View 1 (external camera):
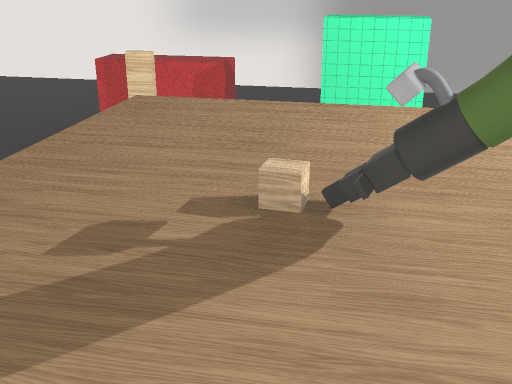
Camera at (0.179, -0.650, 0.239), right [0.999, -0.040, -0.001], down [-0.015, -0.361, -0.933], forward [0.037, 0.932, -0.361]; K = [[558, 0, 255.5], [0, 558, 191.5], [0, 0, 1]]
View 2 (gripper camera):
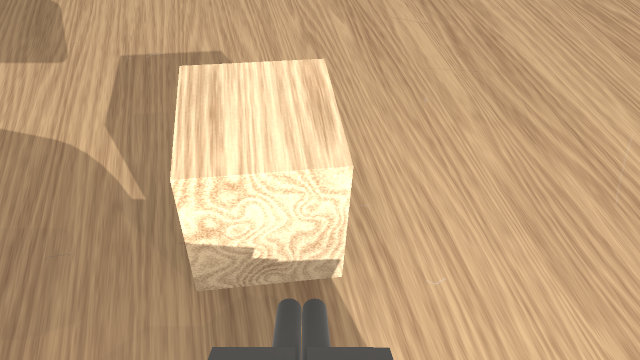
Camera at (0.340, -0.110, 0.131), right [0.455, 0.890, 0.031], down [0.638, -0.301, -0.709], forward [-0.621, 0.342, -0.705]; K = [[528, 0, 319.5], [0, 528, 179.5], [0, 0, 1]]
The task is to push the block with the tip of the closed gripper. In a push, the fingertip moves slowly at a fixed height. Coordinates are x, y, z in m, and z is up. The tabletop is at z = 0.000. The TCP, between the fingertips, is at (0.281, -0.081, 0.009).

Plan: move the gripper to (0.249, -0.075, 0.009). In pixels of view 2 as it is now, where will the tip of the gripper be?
(273, 242)

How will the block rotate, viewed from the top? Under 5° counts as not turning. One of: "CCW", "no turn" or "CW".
no turn
